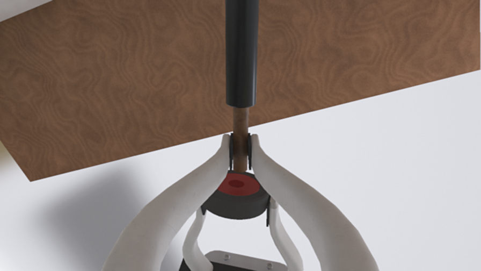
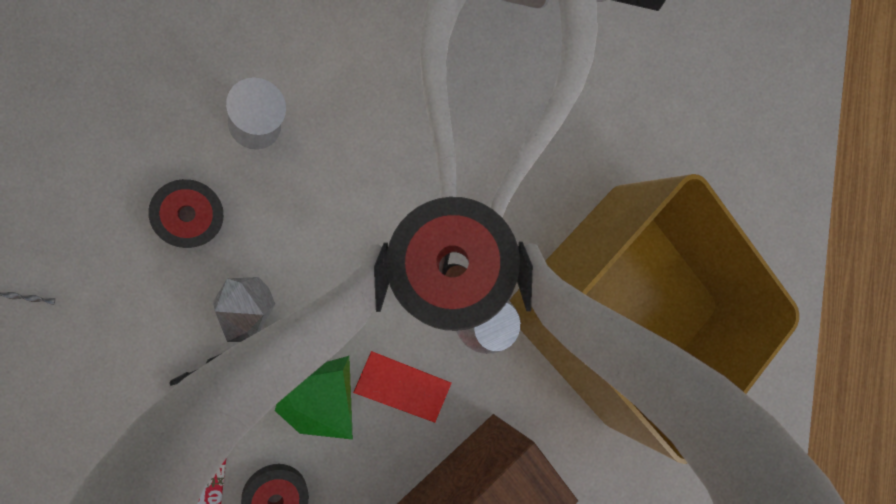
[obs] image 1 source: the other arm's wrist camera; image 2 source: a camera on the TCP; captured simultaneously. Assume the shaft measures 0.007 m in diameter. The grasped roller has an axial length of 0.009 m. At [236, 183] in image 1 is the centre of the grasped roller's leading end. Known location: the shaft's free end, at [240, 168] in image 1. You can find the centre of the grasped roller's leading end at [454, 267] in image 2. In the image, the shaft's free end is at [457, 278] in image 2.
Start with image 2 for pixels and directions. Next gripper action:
Tilt the grasped roller's rear end 4° right and 5° down in the image, pivoting on its leading end. Move the grasped roller 1 mm right and 2 mm down in the image. Then push it straight on.
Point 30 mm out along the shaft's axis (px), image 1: [239, 220]
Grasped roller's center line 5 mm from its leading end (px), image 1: [235, 192]
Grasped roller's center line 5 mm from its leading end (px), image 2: [453, 264]
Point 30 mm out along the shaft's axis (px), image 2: [463, 270]
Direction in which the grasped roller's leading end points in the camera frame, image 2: [0.05, 0.19, 0.98]
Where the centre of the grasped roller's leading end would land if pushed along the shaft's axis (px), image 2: [453, 269]
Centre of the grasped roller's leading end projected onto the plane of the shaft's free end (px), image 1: [236, 171]
